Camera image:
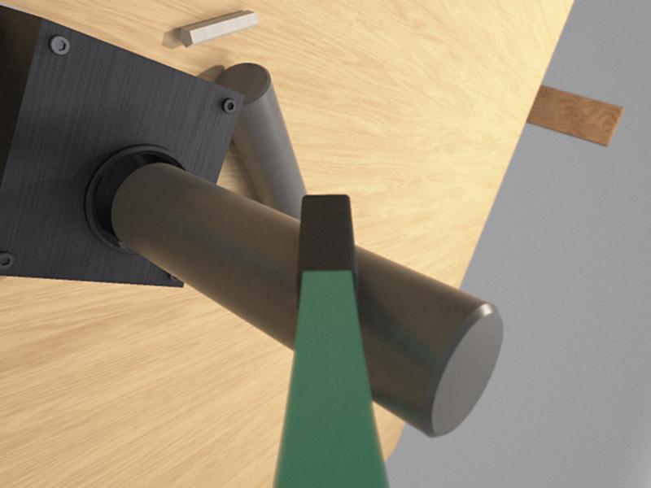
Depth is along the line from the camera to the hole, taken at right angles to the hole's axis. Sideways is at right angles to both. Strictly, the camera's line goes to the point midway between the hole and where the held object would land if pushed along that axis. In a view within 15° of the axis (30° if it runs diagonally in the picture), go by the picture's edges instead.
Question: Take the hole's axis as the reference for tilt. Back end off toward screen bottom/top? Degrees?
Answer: Toward screen top, 5°
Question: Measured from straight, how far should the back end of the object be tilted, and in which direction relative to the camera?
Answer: 5°, toward the camera
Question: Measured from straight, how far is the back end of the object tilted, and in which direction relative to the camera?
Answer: 5°, away from the camera
